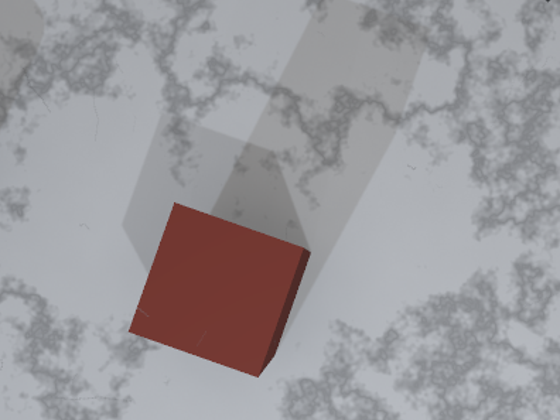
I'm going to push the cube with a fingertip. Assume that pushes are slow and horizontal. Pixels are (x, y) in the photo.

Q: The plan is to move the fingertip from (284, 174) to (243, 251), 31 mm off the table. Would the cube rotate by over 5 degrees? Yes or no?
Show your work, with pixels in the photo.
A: In the photo, it goes mostly down.
The center of mass is at (230, 287). Projected to the push's height, it's at (224, 288).
The push's line passes through the center of mass.
Pushing down, through the center of mass, slides it with almost no turn.
Answer: No
